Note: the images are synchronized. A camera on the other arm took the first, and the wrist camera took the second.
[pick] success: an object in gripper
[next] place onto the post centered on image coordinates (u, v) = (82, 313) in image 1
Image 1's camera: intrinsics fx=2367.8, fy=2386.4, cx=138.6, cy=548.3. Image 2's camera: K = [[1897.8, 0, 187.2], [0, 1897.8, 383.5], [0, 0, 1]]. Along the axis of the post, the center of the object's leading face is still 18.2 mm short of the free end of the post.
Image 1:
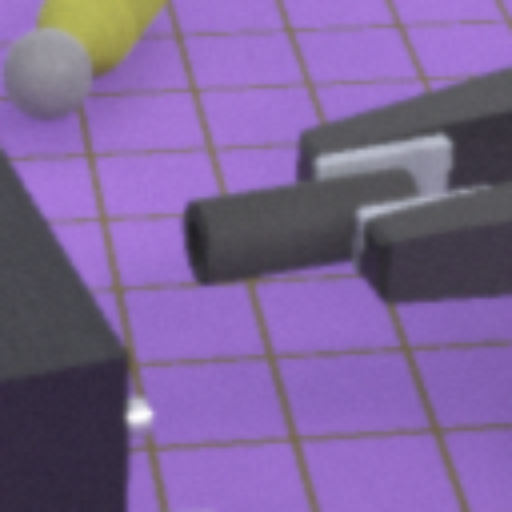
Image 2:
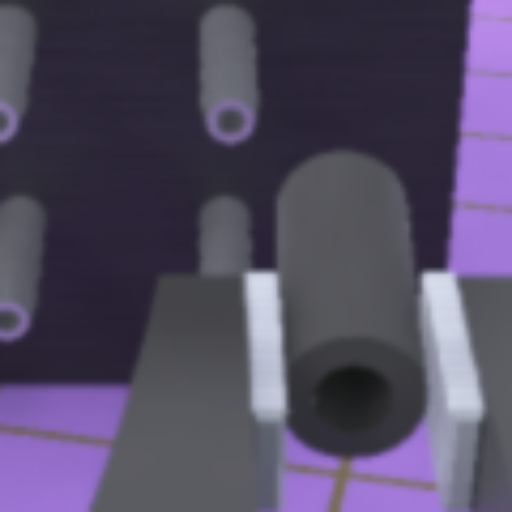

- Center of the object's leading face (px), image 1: [195, 243]
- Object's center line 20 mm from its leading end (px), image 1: [342, 219]
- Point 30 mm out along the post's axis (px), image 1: [309, 271]
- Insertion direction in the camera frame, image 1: [-0.94, 0.20, -0.27]
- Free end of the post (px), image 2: [230, 121]
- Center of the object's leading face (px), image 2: [341, 207]
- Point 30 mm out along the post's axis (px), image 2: [237, 289]
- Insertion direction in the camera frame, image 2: [0.00, -0.57, 0.82]
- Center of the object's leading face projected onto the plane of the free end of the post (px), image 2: [328, 112]
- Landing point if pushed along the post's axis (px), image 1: [59, 268]
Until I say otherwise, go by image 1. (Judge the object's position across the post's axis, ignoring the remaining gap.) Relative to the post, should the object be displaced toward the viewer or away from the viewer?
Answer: Toward the viewer
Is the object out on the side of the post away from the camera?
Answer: Yes
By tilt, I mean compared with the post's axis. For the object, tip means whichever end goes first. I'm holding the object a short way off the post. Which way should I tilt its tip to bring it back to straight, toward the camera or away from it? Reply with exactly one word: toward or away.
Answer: toward
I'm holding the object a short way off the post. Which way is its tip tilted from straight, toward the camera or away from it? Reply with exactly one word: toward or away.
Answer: away
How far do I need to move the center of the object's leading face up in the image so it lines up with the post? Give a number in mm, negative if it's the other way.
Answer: -6.0
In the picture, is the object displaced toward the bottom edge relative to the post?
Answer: No
